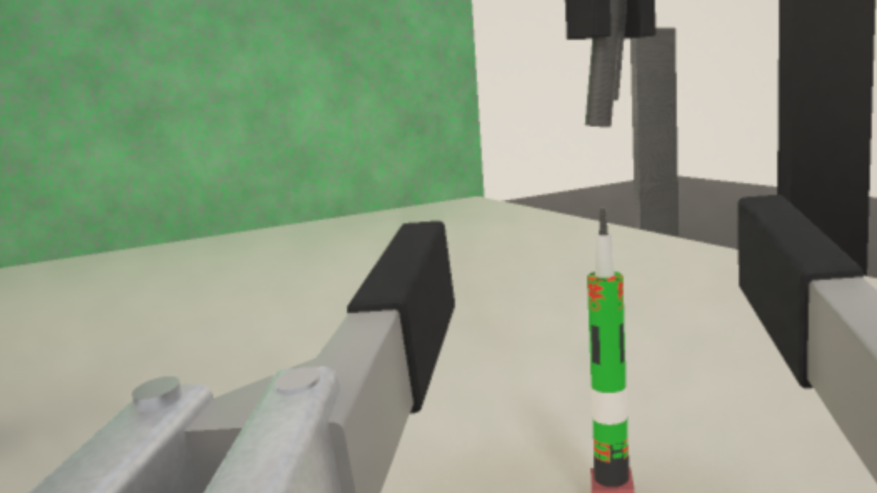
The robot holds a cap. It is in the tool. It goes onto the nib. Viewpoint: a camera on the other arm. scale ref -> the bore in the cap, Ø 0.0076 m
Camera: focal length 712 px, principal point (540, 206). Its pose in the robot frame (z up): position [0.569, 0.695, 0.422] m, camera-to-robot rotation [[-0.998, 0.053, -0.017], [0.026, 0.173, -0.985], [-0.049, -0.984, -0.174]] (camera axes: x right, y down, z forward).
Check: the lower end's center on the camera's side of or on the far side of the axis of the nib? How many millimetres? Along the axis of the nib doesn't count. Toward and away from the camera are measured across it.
Hard to tell from this view: somewhere between 3 mm to the far side and 18 mm to the far side. I'd look again from closer, or from another side.
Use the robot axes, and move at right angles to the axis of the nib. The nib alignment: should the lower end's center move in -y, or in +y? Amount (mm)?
Hard to tell from this view: probably between 8 mm +y and 21 mm +y. I'd look again from closer, or from another side.
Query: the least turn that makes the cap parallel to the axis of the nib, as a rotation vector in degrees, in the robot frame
[-5, 8, 0]
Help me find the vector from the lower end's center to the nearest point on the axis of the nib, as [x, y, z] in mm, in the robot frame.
[0.5, 11.2, 0.0]
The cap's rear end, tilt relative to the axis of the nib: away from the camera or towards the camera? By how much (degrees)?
5.3° away
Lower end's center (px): (597, 126)
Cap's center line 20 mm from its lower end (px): (602, 73)
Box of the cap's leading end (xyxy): [584, 125, 611, 127]
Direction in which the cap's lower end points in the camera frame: [-0.08, 0.99, 0.09]
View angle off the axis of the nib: 79.7°
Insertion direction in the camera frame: [0.05, 0.98, 0.17]
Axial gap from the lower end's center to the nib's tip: 29 mm
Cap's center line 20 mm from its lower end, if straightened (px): (596, 72)
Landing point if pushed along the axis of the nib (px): (600, 202)
